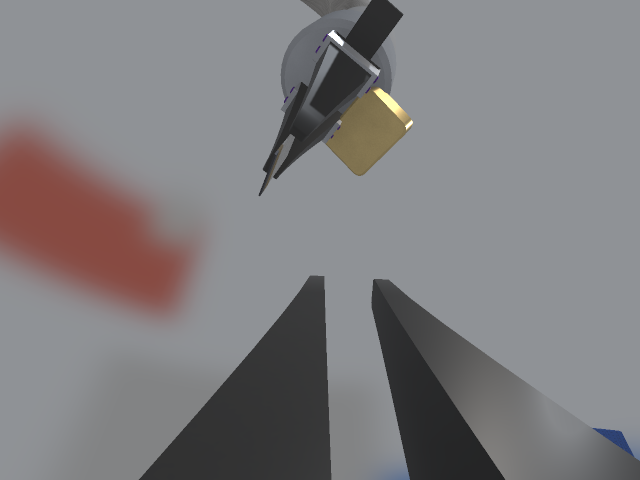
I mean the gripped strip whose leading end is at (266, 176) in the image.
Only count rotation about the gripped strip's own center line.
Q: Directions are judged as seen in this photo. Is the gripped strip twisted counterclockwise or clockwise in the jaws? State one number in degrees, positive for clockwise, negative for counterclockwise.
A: -11
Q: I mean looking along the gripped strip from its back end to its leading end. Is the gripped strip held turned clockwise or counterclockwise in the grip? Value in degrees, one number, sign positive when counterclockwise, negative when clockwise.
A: -11
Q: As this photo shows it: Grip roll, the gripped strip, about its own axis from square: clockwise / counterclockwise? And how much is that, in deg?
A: counterclockwise, 11°
